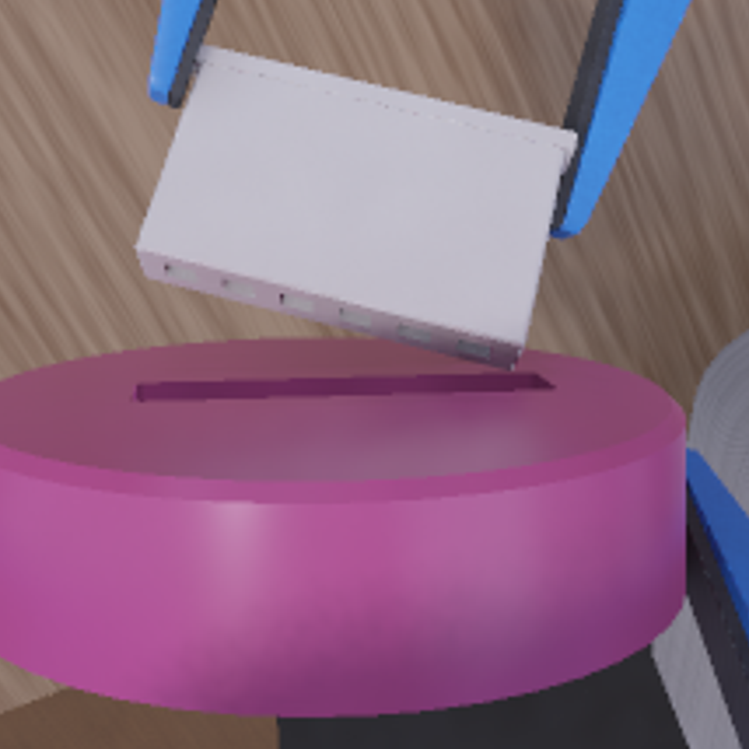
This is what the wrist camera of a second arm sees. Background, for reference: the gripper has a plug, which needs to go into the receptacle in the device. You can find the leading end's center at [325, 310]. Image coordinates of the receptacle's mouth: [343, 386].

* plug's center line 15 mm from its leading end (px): [362, 178]
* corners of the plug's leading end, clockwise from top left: [133, 246], [525, 346], [512, 373], [143, 277]
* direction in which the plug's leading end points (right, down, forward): [-0.26, 0.87, -0.41]
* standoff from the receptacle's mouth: 6.5 mm
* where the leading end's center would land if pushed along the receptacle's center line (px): [326, 376]
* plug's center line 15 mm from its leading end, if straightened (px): [324, 159]

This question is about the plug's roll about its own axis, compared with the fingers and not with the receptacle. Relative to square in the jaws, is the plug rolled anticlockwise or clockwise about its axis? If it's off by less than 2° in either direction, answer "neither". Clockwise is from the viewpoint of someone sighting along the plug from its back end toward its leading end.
clockwise

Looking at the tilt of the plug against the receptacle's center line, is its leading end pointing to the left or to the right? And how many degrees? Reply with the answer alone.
left, 15°

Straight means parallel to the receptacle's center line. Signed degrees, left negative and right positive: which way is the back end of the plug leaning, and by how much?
+15°

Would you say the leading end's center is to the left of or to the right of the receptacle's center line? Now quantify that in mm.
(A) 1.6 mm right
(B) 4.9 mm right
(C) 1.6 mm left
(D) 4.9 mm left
C

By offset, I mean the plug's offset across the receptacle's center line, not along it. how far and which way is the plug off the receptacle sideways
1.6 mm left

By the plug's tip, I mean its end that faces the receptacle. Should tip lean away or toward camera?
away

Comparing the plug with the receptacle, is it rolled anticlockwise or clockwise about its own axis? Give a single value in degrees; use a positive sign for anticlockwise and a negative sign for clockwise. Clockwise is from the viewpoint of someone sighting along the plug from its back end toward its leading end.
-8
